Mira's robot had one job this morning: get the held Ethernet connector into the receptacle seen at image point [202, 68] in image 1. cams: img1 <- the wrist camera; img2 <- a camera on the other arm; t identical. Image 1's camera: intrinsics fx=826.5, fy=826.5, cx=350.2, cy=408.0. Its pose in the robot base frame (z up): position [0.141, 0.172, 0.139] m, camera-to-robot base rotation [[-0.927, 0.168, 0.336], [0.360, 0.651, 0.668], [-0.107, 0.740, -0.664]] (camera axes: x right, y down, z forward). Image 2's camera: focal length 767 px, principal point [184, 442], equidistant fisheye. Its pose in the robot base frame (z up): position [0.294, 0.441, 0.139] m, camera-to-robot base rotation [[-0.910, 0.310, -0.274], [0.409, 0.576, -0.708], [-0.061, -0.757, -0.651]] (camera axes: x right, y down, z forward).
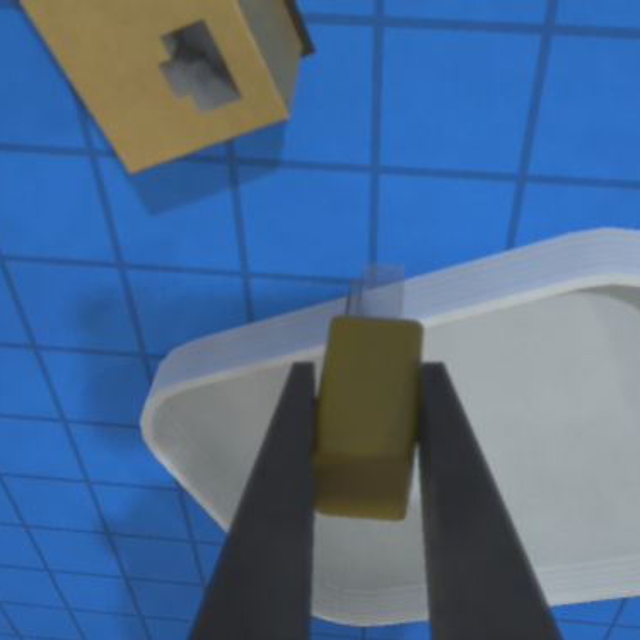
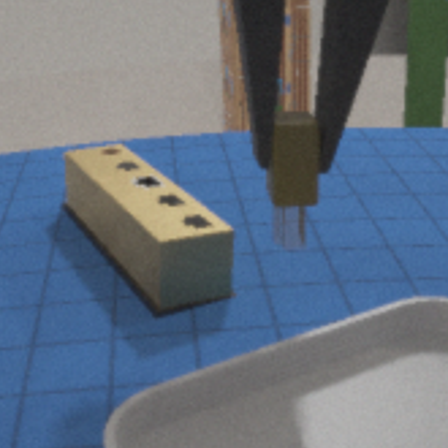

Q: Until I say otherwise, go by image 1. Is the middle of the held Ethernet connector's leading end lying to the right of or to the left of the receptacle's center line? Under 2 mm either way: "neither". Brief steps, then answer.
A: Tip at [383, 291], receptacle at [202, 68]
Gap along the axis ≈ 7.2 mm
Pushed straight in, it lands at [383, 264]
Its miss has a component of 205.1 px right
Scale that way ≈ 6.37 px/mm
Offset = 205.1 / 6.37 = 32.2 mm
So: Right

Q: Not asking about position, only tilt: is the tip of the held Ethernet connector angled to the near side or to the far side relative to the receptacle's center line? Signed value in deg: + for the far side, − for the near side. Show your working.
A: If it were straight, the held Ethernet connector would be seen about 38° from end-on
It's seen about 40° from end-on
Its back end leans 40 - 38 = 2° to the far side, so its tip points to the near side
So: -2

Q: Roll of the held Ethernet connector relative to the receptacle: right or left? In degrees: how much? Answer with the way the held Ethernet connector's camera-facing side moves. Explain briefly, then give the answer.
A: Across its tip, its midline runs from [357, 289] to [410, 292]
Matched to the receptacle, that would run from [358, 296] to [408, 285]
So it's rolled about 21° right
So: 21° right

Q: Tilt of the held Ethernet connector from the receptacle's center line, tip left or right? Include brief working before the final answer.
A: Tip at [383, 291]
30 mm back along its center line: [367, 426]
If it were straight, that would be at [382, 424]
The difference has a component of 13.8 px left
At about 7.01 px/mm, that's 13.8 / 7.01 = 2.0 mm
Its back end leans asin(2.0 / 30) = 4° that way, so its tip points right
So: Right

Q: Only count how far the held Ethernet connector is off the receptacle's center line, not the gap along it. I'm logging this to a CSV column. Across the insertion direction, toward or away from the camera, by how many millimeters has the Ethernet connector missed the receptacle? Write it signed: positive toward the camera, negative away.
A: -29.0

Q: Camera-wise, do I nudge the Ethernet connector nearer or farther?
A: nearer
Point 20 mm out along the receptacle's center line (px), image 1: [177, 137]
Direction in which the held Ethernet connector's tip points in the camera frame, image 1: [0.10, -0.74, 0.67]
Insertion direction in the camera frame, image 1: [0.03, -0.72, 0.69]
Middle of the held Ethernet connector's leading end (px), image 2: [291, 241]
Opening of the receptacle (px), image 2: [198, 221]
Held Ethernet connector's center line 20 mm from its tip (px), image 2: [292, 182]
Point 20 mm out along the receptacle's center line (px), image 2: [199, 168]
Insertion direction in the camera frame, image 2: [-0.01, 0.78, 0.63]
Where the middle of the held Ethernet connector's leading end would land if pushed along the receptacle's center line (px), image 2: [289, 262]

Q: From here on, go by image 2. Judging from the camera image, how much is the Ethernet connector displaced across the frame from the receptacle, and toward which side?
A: 31.4 mm toward the right

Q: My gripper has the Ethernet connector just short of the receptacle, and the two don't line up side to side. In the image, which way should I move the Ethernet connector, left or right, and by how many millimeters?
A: Left, 31.4 mm
